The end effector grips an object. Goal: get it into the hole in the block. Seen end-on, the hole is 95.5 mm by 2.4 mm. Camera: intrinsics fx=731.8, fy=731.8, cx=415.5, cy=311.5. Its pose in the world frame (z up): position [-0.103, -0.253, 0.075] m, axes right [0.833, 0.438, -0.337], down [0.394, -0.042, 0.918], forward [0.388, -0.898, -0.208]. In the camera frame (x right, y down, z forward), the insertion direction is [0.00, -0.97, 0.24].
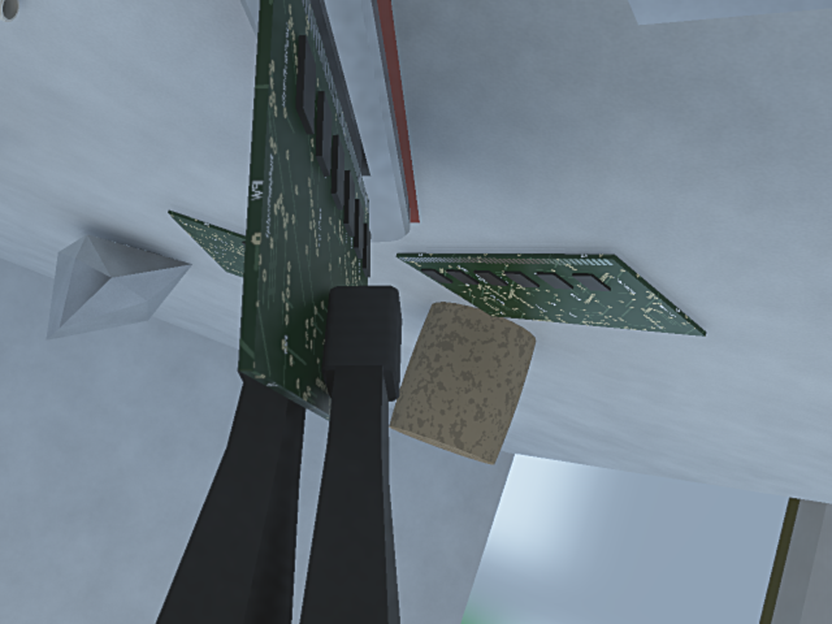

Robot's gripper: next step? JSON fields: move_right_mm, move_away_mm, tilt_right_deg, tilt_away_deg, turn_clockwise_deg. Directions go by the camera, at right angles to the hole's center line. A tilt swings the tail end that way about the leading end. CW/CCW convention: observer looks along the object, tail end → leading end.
{"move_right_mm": -0.2, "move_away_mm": 0.0, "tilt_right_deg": 0, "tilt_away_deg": 0, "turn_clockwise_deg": 0}
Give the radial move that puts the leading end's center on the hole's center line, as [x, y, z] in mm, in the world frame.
[-0.1, -0.1, 0.1]
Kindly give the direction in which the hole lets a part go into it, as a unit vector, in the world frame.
[-0.29, -0.17, -0.94]
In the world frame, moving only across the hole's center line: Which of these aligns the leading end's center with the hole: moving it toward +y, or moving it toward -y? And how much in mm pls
-y, 0.1 mm
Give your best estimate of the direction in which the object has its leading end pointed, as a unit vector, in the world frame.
[-0.29, -0.17, -0.94]
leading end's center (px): [335, 101]
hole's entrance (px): [335, 67]
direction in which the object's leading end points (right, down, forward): [0.00, -0.97, 0.24]
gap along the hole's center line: 6.9 mm
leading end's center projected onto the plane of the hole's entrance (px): [336, 67]
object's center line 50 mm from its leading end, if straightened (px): [327, 373]
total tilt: 0°
